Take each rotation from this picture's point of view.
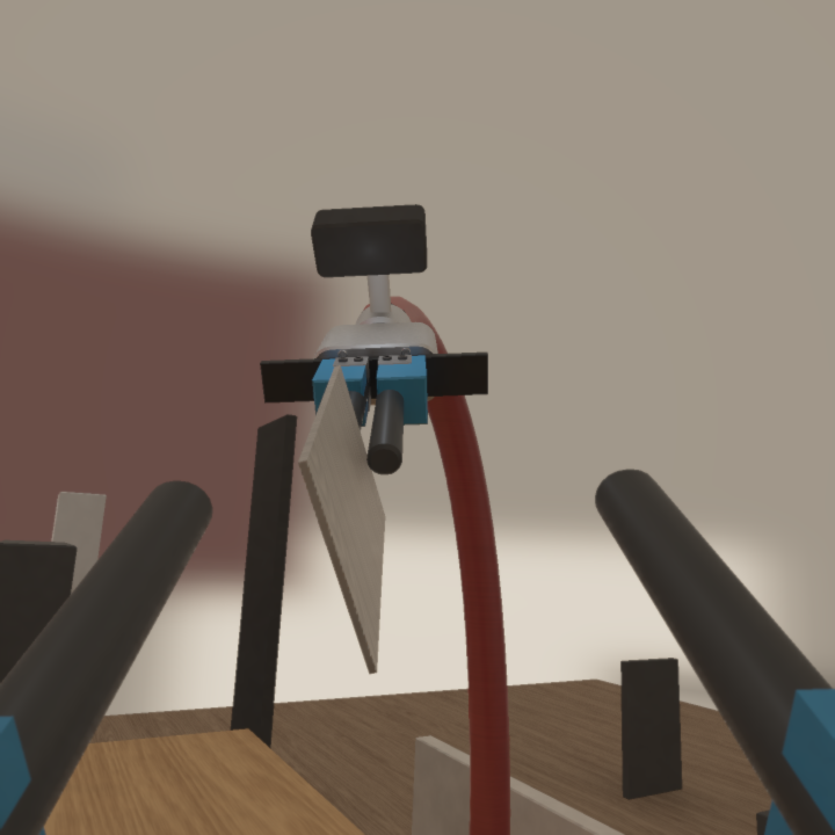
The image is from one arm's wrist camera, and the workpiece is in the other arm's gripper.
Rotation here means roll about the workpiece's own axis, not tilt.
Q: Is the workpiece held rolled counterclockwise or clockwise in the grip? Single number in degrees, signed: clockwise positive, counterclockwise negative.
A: -12
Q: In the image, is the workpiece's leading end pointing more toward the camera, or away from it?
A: Toward
